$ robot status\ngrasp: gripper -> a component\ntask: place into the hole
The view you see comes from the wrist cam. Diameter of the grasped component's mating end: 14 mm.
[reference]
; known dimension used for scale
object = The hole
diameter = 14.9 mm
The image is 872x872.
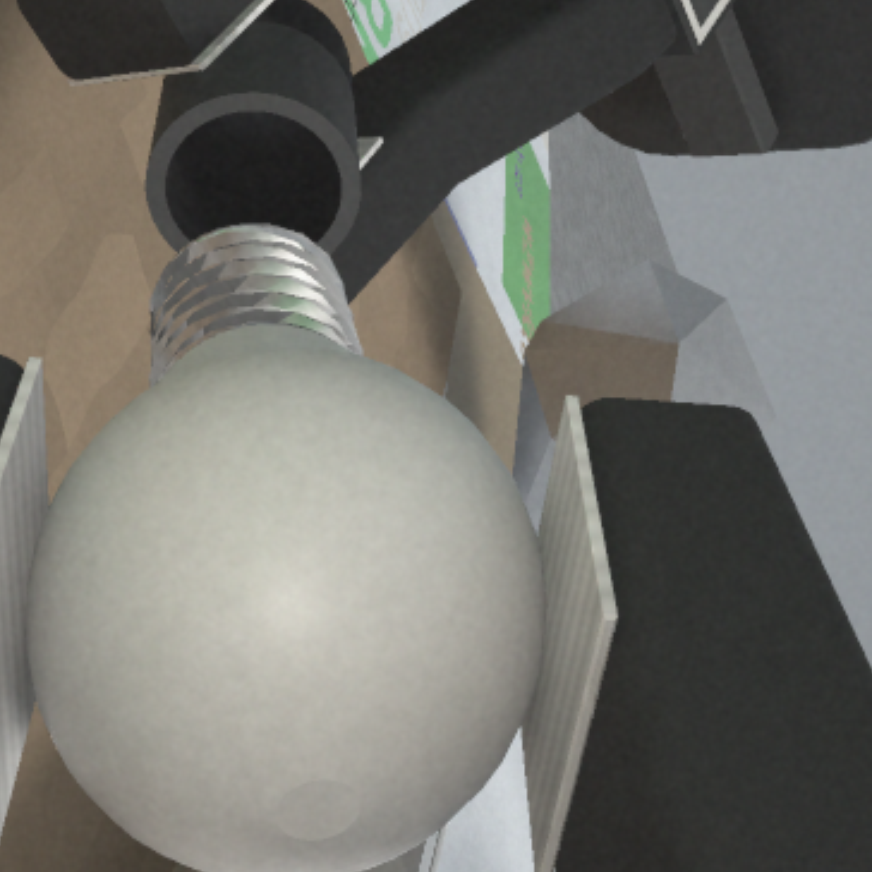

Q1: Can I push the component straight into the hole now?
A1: Not yet. Swing the component's tail end 5° left and 3° farther from the camera, pivoting on its leading end. Shift the component 2.8 mm farther from the camera. Then push it straight in.
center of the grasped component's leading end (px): (248, 306)
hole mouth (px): (253, 190)
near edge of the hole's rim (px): (257, 111)
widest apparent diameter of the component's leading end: 192 px
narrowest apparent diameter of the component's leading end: 163 px
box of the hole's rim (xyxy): [165, 111, 341, 264]
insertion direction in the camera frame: [-0.07, -0.51, 0.86]

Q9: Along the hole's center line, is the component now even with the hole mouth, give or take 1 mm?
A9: no
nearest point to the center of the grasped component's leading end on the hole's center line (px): (246, 338)
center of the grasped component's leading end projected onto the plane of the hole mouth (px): (255, 161)
